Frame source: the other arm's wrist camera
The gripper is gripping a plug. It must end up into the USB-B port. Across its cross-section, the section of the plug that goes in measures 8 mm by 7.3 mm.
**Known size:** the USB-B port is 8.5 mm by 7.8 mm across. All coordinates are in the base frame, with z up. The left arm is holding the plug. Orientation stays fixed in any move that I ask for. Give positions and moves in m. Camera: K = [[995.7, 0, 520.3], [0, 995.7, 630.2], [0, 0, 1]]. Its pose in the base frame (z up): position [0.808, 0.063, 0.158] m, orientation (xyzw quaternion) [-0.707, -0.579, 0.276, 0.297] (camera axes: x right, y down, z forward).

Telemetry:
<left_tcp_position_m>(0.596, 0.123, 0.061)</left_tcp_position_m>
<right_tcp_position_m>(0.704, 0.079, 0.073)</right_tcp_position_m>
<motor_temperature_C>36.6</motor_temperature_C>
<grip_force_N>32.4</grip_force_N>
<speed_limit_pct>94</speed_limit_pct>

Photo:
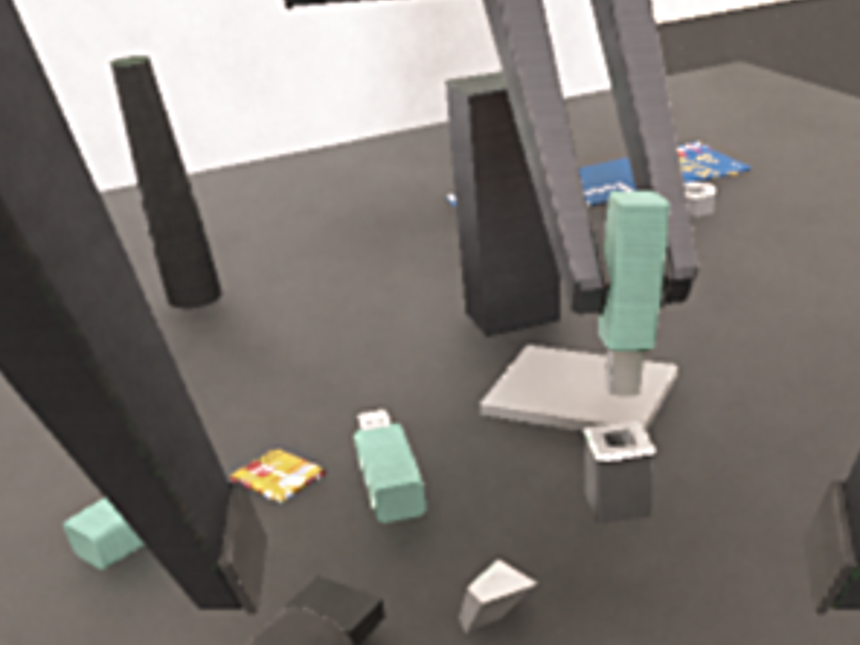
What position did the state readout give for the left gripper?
(0.596, 0.123, 0.061)
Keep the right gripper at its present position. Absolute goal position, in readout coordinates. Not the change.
(0.704, 0.079, 0.073)
